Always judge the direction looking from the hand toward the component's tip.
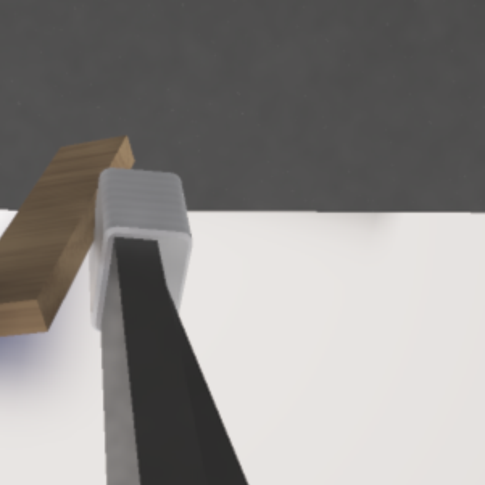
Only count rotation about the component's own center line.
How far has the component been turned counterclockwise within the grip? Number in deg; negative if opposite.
23
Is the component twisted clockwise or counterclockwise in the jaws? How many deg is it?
counterclockwise, 23°
